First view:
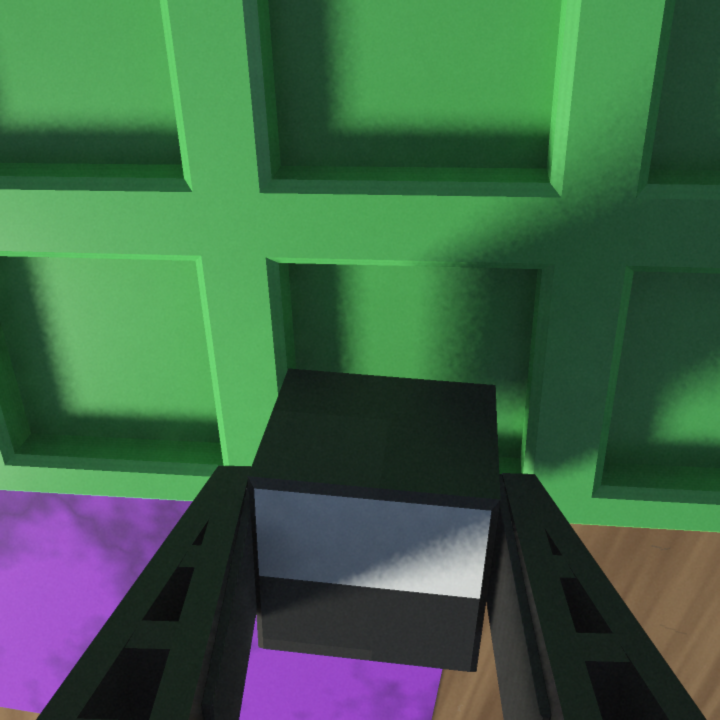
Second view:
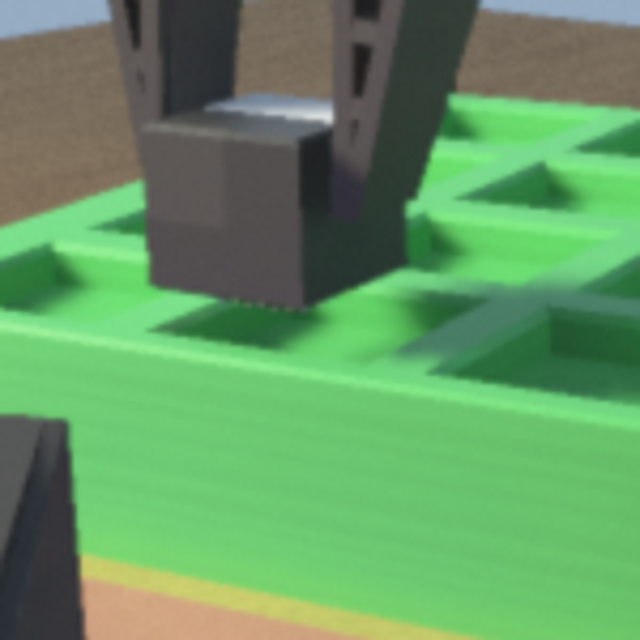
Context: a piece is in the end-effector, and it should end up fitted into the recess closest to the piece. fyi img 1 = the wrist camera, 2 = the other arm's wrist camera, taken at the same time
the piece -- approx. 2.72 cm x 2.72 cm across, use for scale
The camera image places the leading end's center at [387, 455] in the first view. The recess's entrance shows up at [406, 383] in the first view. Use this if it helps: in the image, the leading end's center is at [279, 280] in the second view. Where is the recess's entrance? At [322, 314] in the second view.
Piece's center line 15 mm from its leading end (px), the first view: [376, 528]
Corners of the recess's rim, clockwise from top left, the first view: [276, 266], [542, 273], [522, 486], [293, 474]
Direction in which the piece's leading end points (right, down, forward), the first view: [0.12, -0.50, 0.86]
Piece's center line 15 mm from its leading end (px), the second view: [276, 180]
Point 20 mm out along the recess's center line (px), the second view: [318, 183]
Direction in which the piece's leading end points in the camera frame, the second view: [0.02, 0.98, 0.19]
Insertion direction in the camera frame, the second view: [0.02, 0.98, 0.19]
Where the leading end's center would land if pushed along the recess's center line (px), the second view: [281, 326]
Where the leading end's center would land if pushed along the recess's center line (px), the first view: [391, 427]
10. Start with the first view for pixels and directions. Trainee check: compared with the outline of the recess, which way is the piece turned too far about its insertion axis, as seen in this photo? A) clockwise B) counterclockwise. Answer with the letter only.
A
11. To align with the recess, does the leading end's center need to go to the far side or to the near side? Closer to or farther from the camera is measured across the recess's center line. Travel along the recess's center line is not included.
Near side
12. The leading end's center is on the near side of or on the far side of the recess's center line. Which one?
Far side
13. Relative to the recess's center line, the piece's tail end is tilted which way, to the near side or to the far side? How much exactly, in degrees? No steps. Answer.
0°
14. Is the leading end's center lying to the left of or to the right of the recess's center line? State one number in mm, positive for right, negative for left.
-1
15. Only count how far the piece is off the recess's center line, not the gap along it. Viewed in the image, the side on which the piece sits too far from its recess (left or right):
Left
